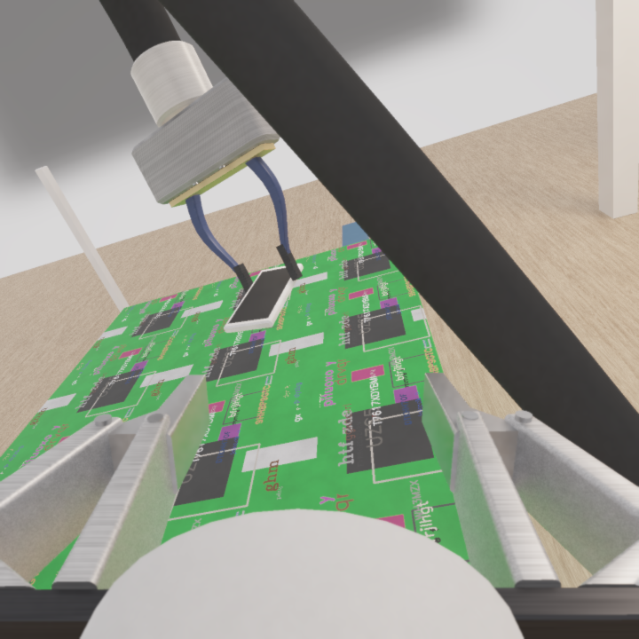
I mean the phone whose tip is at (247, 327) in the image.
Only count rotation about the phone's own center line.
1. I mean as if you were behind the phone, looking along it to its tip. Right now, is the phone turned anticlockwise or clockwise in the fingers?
Anticlockwise
